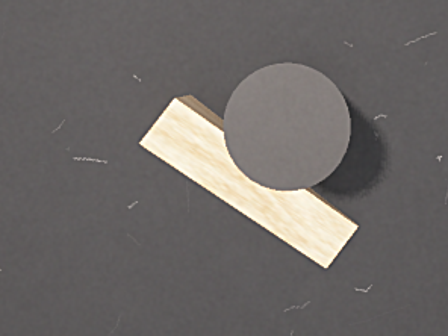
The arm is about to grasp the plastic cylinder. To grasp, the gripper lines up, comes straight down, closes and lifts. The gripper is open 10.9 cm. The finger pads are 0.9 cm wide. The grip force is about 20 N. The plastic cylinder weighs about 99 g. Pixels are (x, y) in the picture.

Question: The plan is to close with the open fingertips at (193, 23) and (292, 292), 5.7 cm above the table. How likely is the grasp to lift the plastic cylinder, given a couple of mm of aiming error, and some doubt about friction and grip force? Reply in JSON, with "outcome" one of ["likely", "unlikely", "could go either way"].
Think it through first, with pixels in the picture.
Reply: Way in: clear.
The fingers overlap it by 2.0 cm from their tips.
They only catch its edge, so the first finger pushes it aside.
Answer: {"outcome": "unlikely"}
